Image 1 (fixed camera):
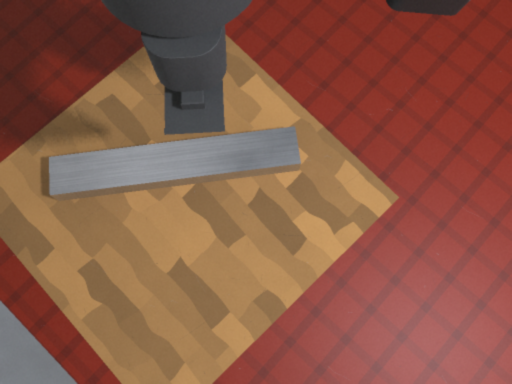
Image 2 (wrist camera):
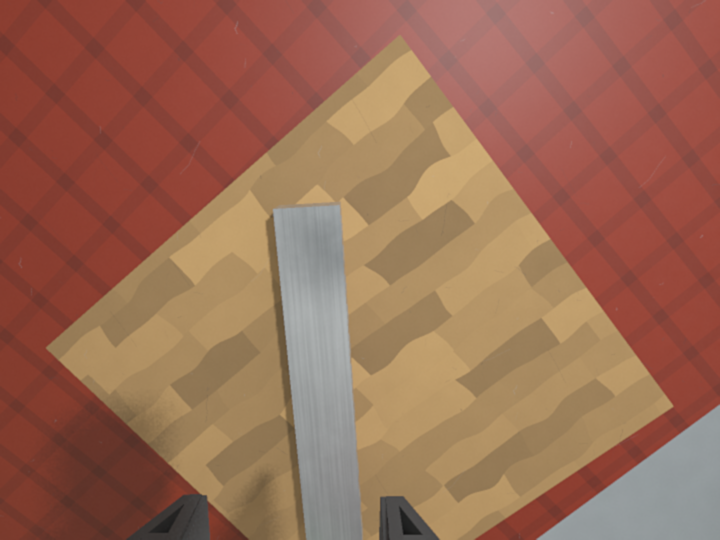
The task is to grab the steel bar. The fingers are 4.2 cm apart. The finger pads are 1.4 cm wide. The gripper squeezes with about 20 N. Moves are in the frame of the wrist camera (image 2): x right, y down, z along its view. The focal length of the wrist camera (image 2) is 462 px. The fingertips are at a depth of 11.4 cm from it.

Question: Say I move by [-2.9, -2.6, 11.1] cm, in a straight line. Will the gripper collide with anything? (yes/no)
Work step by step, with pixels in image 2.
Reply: Path of the gripper's tip: [294, 519] to [268, 344]
Height above the table: 15.7 cm to 4.3 cm
Nothing is in the way.
Answer: no
